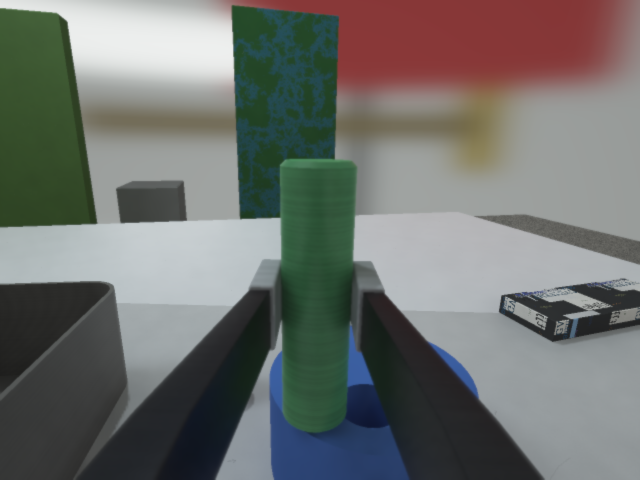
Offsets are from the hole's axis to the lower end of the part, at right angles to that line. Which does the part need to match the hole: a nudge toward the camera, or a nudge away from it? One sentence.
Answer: It needs a nudge away from the camera.
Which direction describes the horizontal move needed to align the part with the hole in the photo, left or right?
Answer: Right
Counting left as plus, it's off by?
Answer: 23.7 mm
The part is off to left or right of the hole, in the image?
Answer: Left
